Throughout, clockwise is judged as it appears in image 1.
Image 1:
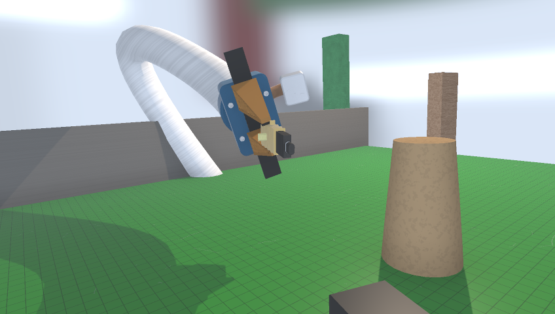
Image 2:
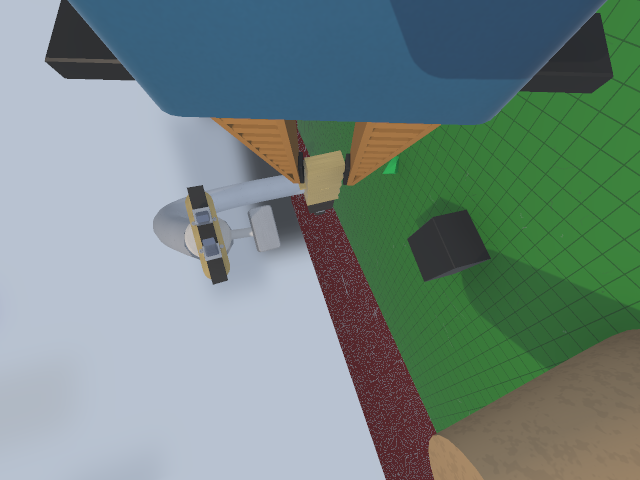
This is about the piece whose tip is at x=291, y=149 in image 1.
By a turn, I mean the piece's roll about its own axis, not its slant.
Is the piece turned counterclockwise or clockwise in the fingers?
clockwise
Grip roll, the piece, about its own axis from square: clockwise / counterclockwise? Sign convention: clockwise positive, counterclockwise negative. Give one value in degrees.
+17.0
